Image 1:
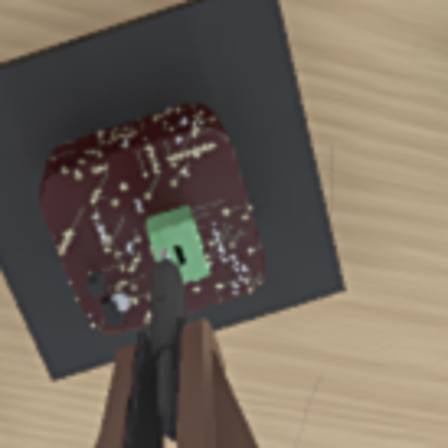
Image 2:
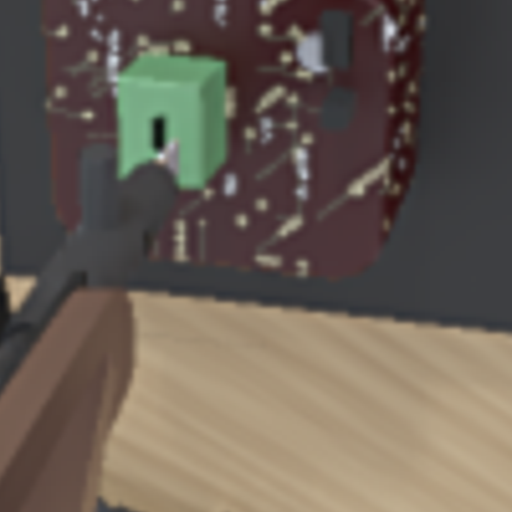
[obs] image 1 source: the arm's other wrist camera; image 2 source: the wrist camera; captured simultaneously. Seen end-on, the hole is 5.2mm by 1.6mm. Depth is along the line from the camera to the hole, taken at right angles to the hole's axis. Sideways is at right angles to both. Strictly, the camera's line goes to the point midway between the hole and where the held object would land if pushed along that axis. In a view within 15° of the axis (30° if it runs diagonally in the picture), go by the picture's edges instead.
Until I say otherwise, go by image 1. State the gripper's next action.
Swing the gripped piece's rear end 3 degrees right, pivoting on its tip. Shift the gripped piece 2.9 mm right and 1.1 mm farther from the camera. Then push it straight in.
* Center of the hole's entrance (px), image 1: (179, 255)
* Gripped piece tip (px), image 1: (166, 256)
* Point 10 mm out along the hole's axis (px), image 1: (183, 274)
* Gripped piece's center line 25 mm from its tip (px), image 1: (168, 312)
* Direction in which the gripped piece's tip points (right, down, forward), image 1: [-0.05, -0.48, 0.88]
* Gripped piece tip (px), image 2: (175, 156)
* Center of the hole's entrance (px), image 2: (159, 134)
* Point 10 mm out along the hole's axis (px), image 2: (126, 169)
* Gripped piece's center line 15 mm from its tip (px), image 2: (132, 213)
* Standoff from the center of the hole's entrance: 2.2 mm
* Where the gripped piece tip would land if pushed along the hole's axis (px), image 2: (182, 148)
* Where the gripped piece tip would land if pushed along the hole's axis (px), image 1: (165, 252)
